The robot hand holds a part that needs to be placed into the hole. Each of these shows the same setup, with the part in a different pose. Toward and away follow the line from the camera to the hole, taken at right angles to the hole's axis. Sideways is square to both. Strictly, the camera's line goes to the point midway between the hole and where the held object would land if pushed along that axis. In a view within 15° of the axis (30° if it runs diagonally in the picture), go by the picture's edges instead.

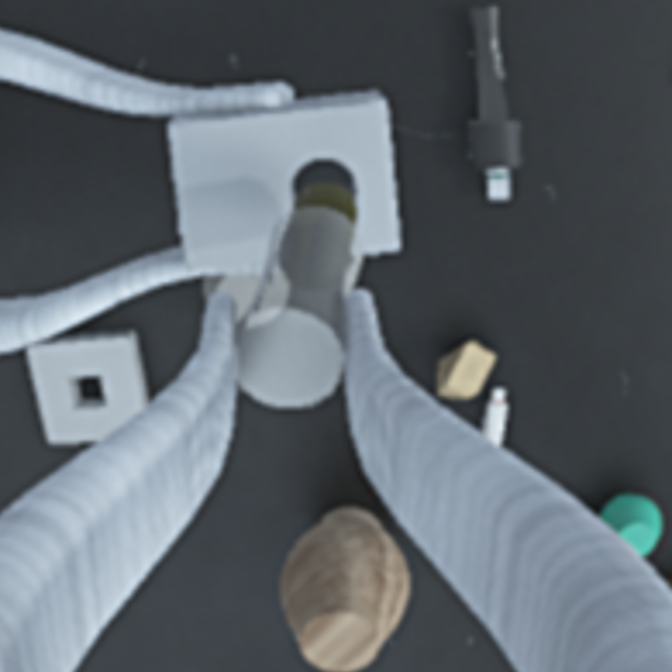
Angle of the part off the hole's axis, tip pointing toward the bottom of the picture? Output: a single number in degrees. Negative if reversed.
-10
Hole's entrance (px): (323, 191)
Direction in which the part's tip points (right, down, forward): [0.17, -0.29, 0.94]
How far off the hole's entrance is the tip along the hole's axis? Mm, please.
Hard to tell from nearly end-on: roughly 0 to 13 mm. A look from the side would settle it.

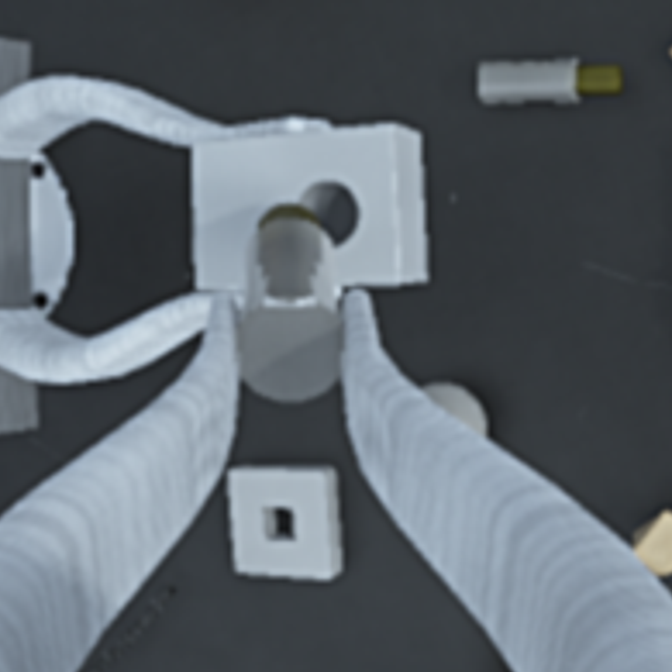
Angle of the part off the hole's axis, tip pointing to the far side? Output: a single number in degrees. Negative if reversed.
24
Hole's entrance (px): (327, 214)
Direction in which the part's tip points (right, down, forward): [0.03, -0.19, 0.98]
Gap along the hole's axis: 3.9 mm

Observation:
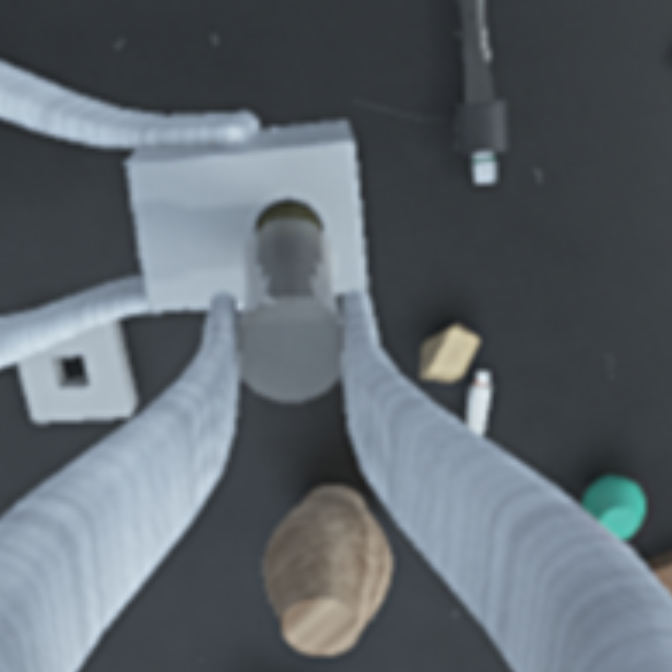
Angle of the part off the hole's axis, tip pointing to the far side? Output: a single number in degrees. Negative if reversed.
0
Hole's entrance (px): (288, 232)
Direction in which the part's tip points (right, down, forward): [0.03, -0.19, 0.98]
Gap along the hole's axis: 0.2 mm

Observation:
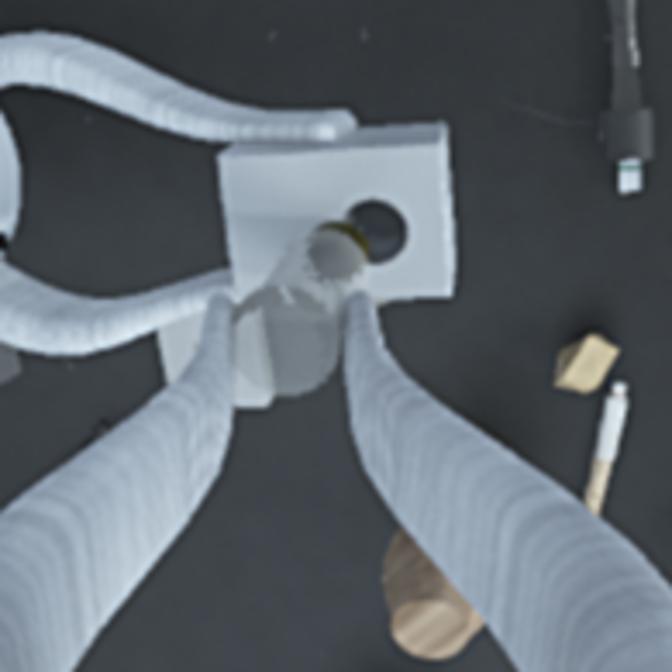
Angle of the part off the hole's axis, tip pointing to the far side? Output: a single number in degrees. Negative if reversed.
5
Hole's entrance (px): (373, 232)
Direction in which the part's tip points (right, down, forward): [0.22, -0.10, 0.97]
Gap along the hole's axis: 2.0 mm

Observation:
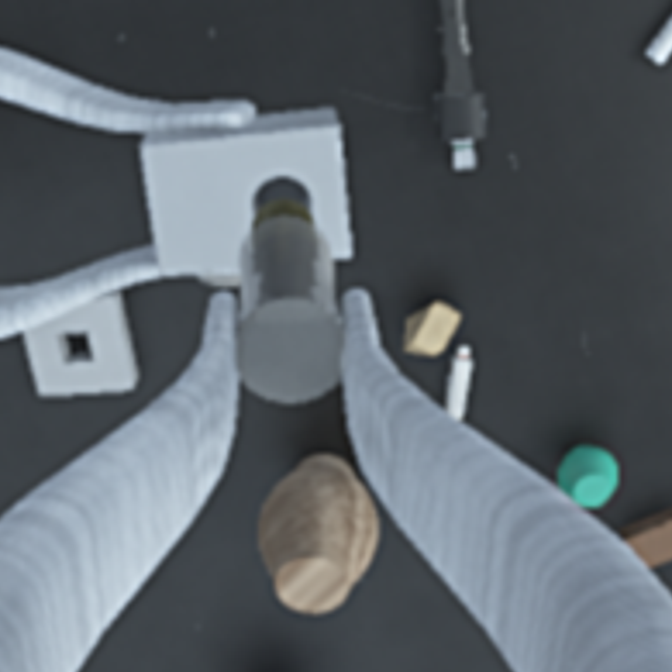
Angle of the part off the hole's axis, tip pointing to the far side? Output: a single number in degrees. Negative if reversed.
-1
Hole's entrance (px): (282, 205)
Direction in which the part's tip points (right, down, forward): [0.01, -0.21, 0.98]
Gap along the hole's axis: 24.8 mm

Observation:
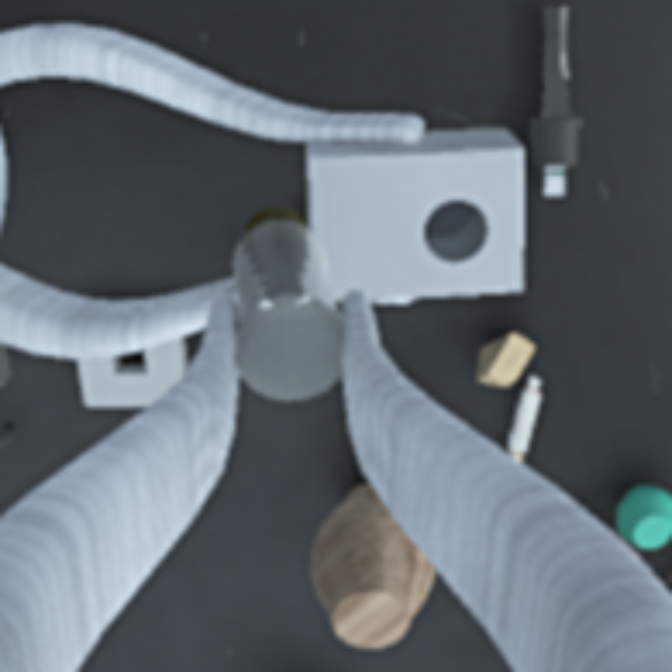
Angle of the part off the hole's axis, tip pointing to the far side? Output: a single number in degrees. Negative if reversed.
0
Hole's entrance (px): (456, 231)
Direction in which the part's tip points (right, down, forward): [-0.01, -0.17, 0.98]
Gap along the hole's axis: 6.8 mm

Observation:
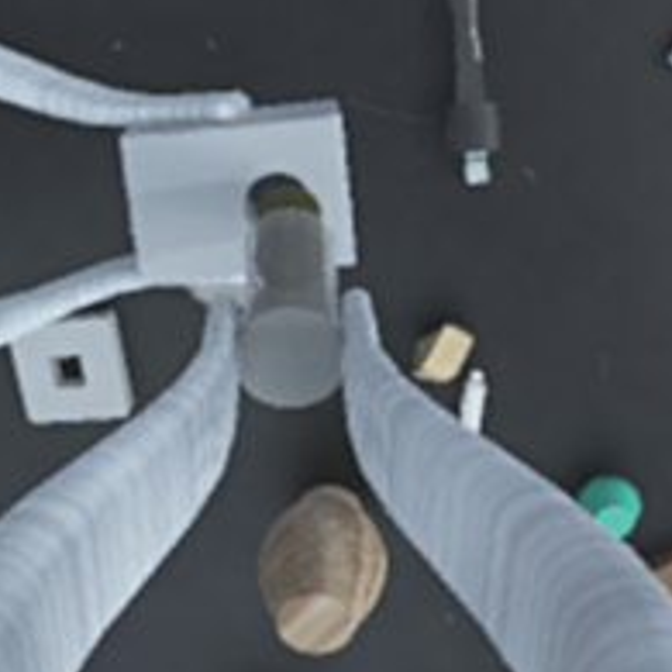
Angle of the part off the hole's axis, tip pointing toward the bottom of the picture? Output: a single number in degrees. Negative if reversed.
-7
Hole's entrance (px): (277, 205)
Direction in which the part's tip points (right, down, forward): [0.03, -0.28, 0.96]
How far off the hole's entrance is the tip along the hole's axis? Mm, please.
Hard to tell from nearly end-on: roughly 0 to 10 mm. A look from the side would settle it.

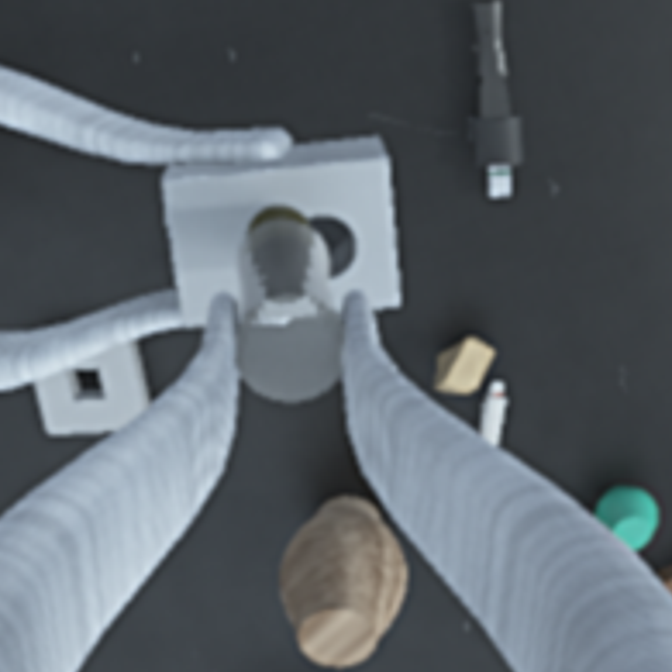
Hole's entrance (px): (322, 248)
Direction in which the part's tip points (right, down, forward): [0.00, -0.18, 0.98]
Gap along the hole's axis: 0.8 mm
